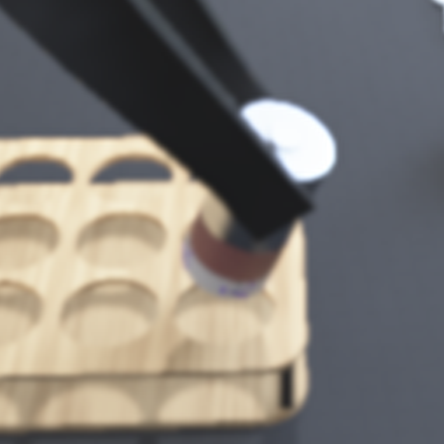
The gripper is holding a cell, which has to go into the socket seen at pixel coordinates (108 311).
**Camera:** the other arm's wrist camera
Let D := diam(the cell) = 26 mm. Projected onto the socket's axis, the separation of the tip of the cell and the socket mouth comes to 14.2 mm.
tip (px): [225, 262]
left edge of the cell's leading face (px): [180, 258]
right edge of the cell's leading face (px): [269, 267]
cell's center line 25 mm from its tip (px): [253, 204]
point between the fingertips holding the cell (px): [276, 182]
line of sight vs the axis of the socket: 48 deg
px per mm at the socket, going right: 3.6
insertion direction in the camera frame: [0.00, 0.82, 0.57]
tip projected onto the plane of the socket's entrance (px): [227, 301]
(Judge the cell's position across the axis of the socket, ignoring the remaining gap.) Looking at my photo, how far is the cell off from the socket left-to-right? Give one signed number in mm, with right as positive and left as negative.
+33.6 mm
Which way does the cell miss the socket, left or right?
right
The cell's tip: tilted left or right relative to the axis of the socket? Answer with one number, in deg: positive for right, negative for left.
-18
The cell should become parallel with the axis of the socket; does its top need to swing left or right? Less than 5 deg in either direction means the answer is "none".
left
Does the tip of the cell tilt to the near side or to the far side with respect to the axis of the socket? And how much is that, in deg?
12 deg to the far side
